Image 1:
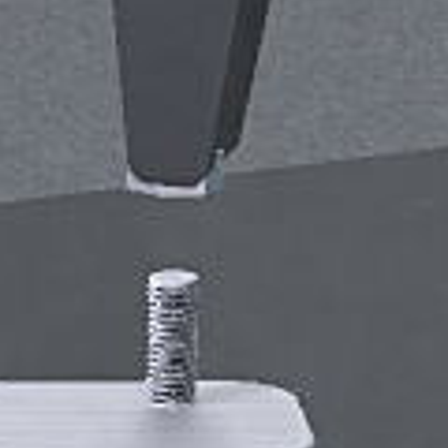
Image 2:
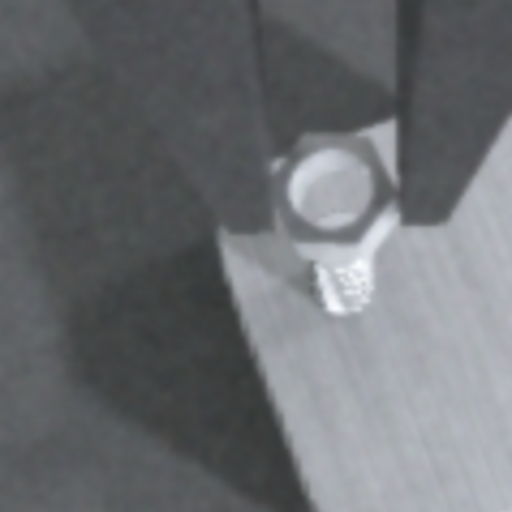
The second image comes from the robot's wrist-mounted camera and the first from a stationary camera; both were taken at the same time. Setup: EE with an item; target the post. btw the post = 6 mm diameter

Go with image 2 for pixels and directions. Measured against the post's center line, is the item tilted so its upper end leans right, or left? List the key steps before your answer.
Lower end at (340, 207)
10 mm back along its center line: (321, 169)
If it were straight, that would be at (338, 168)
The difference has a component of 17.2 px left
At about 12.49 px/mm, that's 17.2 / 12.49 = 1.4 mm
Its upper end leans asin(1.4 / 10) = 8° that way, so its lower end points right
=> left
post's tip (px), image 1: (173, 276)
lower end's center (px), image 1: (173, 192)
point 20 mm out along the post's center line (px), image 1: (176, 107)
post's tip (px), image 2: (339, 240)
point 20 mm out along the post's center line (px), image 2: (335, 167)
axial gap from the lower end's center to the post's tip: 10.1 mm
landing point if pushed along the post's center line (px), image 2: (342, 241)
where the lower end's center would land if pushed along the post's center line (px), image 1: (172, 276)

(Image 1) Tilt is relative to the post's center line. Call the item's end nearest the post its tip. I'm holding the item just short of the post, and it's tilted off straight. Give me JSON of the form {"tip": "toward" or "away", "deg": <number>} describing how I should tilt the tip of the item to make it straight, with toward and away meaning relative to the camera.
{"tip": "away", "deg": 8}

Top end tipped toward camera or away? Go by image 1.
away
